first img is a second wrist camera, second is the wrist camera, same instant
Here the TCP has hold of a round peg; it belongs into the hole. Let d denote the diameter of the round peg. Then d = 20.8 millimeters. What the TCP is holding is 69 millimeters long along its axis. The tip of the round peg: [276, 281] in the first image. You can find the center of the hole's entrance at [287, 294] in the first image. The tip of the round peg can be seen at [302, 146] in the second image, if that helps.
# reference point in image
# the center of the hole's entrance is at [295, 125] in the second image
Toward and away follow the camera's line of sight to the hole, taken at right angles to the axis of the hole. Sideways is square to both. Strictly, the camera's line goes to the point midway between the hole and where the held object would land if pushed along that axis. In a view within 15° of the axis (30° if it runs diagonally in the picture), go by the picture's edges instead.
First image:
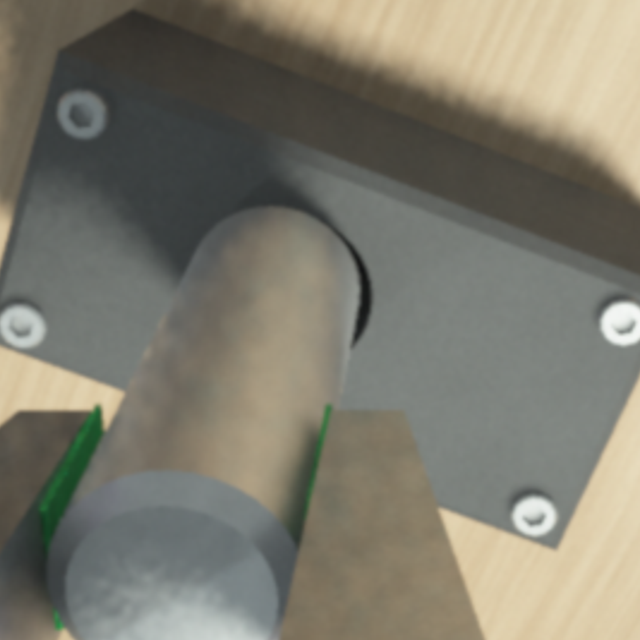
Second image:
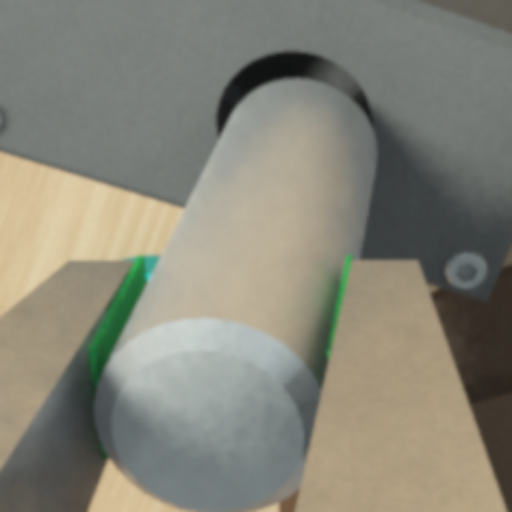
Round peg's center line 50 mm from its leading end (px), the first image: [210, 481]
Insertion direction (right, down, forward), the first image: [0.05, -0.37, 0.93]
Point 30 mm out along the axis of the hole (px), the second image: [277, 223]
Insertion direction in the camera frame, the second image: [-0.05, -0.43, 0.90]
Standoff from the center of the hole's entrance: 2.0 mm
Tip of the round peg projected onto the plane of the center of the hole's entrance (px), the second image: [303, 140]
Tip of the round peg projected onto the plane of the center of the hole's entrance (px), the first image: [279, 276]
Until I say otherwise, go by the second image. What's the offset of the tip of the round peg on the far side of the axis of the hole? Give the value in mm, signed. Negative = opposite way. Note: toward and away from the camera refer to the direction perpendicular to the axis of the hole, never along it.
+2.1
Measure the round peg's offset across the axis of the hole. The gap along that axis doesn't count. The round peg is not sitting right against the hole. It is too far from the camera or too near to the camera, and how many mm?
Too far from the camera, by 2.1 mm.
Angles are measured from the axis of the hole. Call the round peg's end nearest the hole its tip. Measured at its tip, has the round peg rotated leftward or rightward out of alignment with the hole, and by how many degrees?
Rightward, 3°
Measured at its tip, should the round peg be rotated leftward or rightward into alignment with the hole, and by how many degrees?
Leftward, 3°
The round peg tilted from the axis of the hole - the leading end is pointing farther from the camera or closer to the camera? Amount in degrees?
Farther, 1°
